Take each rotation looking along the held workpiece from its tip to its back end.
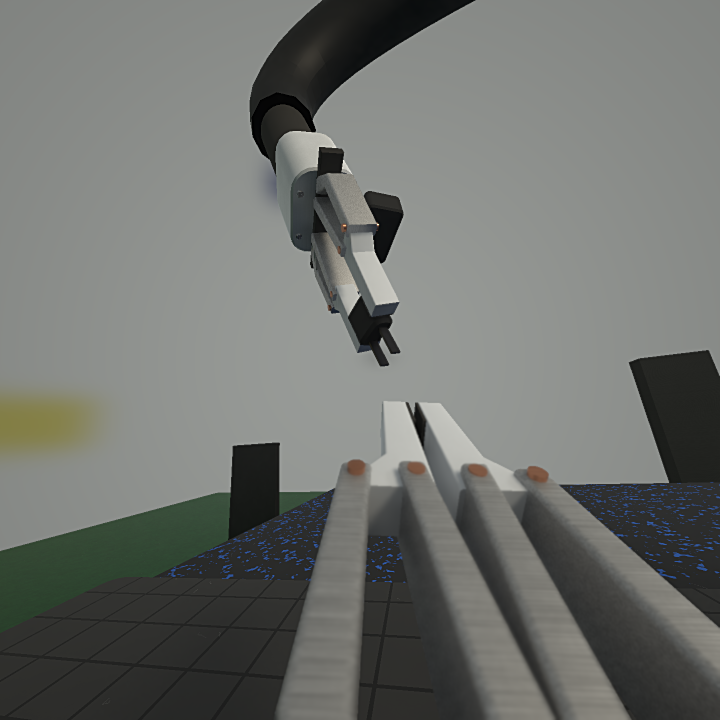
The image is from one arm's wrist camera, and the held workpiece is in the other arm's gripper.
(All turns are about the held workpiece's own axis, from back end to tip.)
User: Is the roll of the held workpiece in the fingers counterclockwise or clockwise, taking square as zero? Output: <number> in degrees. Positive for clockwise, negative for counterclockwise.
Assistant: +15
